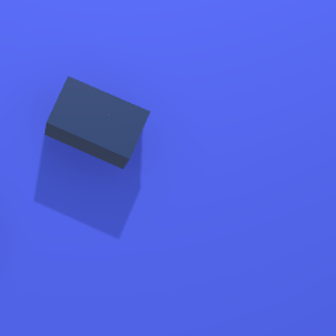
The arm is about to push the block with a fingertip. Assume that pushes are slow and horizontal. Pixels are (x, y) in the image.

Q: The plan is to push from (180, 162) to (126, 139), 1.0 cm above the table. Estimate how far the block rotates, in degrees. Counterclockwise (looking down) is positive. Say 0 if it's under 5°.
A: 0
